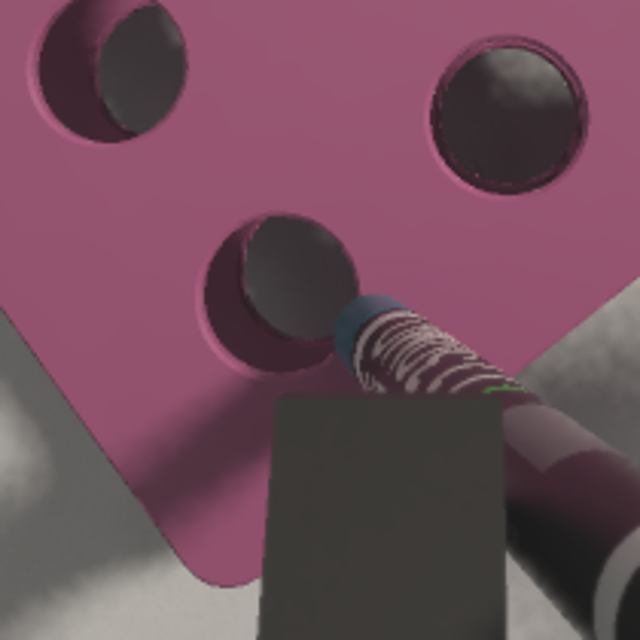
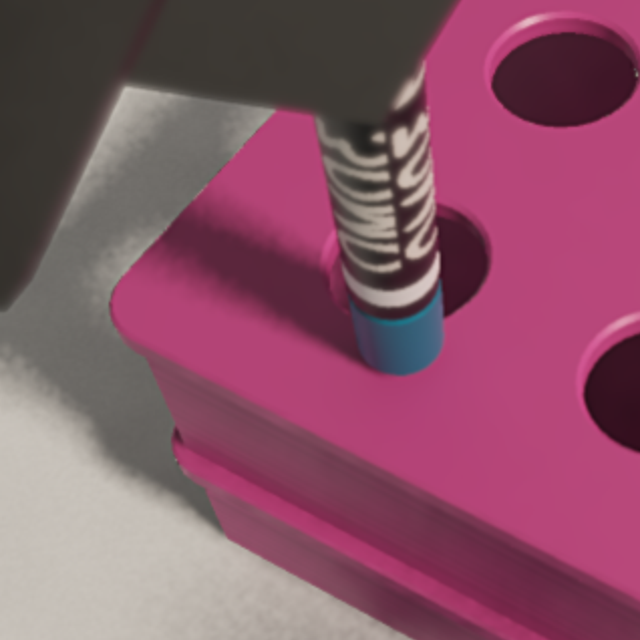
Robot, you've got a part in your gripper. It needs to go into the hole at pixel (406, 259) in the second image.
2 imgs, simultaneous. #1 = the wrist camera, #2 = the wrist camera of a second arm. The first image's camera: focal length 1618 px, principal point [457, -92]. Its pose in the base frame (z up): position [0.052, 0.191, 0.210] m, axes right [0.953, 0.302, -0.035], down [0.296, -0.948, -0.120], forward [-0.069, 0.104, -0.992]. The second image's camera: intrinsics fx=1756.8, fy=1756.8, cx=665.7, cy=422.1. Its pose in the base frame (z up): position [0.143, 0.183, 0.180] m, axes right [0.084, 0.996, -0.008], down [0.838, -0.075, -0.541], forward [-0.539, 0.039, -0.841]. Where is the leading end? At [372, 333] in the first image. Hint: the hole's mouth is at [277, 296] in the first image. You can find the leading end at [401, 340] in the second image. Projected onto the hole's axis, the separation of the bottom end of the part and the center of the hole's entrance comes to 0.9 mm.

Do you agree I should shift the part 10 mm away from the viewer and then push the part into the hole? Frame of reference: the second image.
Not yet. Tilt the part's back end 2° to the left and 13° away from the viewer, pivoting on its leading end. Then make that move, and push it straight in.

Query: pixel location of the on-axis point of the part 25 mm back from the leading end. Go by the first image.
[416, 372]

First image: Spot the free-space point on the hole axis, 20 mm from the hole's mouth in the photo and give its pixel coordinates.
[244, 323]

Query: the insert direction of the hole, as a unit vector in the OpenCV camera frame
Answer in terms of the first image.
[0.03, 0.12, 0.99]

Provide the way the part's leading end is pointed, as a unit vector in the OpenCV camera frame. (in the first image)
[-0.20, 0.12, 0.97]

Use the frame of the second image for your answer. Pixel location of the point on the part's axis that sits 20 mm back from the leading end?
[388, 245]

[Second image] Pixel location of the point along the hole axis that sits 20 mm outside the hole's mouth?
[376, 118]

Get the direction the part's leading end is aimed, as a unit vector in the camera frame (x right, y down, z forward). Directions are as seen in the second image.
[-0.09, 0.35, 0.93]

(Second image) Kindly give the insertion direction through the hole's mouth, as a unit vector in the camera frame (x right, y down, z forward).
[0.01, 0.54, 0.84]

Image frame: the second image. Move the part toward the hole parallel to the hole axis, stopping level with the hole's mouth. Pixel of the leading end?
[402, 345]

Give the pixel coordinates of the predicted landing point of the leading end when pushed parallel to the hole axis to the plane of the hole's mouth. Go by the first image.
[373, 332]

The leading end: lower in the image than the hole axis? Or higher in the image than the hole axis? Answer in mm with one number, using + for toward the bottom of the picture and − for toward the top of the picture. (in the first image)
4

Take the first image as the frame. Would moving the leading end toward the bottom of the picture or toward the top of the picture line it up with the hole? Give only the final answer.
Up
